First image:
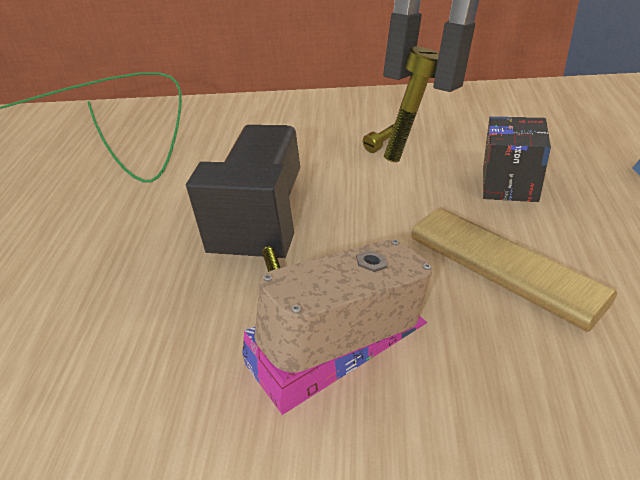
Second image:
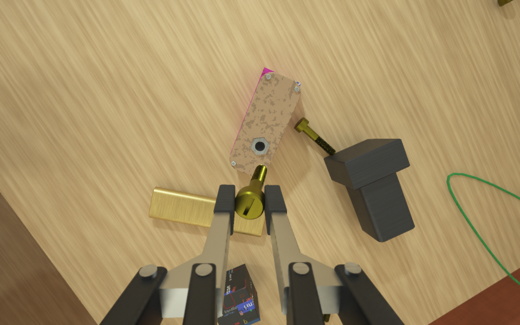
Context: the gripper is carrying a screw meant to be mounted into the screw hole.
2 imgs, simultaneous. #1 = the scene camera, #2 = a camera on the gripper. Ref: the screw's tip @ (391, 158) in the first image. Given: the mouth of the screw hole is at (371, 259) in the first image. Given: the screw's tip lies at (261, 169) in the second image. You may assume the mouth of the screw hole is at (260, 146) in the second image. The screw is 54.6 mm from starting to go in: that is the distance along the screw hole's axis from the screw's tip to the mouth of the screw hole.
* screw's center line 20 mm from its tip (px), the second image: (257, 182)
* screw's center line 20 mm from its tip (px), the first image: (405, 118)

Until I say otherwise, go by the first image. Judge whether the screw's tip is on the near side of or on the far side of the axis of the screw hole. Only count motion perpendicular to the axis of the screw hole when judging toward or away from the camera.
far side
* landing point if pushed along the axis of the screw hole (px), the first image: (369, 257)
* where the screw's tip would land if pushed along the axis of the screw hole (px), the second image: (262, 147)
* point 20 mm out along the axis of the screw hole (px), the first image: (379, 225)

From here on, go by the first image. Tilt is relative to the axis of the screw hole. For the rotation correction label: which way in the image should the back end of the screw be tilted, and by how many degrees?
Left, 6°

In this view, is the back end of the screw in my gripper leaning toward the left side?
No

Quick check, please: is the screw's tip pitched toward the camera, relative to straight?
No
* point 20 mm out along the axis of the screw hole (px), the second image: (259, 153)

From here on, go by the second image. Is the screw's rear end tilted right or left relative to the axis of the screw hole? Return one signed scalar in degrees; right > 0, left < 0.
-7

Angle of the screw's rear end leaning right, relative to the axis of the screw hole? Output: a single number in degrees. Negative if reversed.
-7
